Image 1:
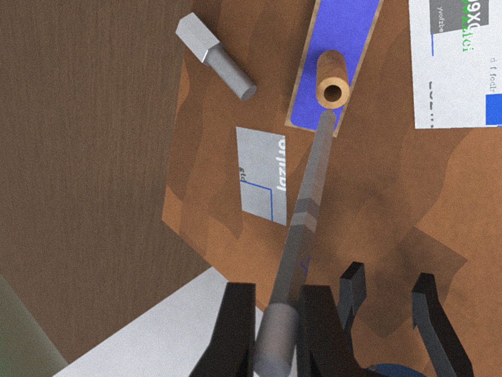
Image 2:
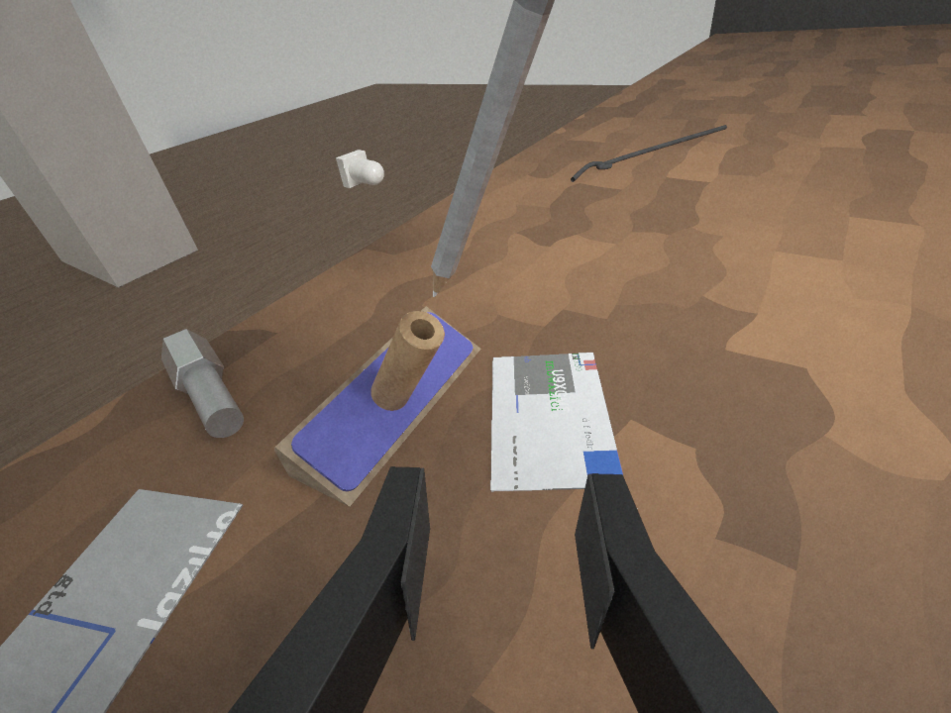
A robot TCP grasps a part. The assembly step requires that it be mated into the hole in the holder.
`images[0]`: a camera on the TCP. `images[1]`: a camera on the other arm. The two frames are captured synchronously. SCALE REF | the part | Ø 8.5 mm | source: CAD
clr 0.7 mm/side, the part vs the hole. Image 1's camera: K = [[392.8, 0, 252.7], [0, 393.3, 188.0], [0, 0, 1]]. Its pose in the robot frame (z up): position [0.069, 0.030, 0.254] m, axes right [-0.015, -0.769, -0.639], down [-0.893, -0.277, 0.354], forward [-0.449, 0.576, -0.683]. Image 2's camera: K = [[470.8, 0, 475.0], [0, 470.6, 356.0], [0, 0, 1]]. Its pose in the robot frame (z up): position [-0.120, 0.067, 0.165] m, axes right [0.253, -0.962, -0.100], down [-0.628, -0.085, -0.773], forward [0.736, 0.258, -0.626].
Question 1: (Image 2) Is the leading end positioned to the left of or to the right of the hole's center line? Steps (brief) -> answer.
Leading end at (434, 296), hole at (422, 329)
Gap along the axis ≈ 19.8 mm
Pushed straight in, it lands at (418, 327)
Its miss has a component of 4.3 px left
Scale that way ≈ 2.56 px/mm
Offset = 4.3 / 2.56 = 1.7 mm
Final answer: left
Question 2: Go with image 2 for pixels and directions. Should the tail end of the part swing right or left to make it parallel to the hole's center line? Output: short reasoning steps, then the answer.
Leading end at (434, 296)
50 mm back along its center line: (475, 173)
If it were straight, that would be at (489, 185)
The difference has a component of 17.3 px left
At about 3.59 px/mm, that's 17.3 / 3.59 = 4.8 mm
Its tail end leans asin(4.8 / 50) = 6° that way, so its leading end points right
Final answer: right
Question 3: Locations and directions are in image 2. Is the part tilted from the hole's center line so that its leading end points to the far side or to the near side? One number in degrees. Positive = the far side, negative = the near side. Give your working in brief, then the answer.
If it were straight, the part would be seen about 44° from end-on
It's seen about 47° from end-on
Its tail end leans 47 - 44 = 3° to the far side, so its leading end points to the near side
Final answer: -3
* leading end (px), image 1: (330, 108)
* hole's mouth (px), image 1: (332, 93)
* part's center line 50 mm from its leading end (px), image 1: (320, 151)
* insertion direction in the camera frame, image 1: [0.14, -0.56, 0.81]
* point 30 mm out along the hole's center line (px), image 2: (447, 279)
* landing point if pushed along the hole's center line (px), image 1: (329, 94)
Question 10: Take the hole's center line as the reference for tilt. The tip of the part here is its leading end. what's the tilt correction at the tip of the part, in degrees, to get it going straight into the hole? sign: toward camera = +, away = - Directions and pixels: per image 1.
+3°
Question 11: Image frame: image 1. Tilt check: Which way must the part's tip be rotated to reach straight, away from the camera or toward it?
The tip must be rotated 3° toward the camera.
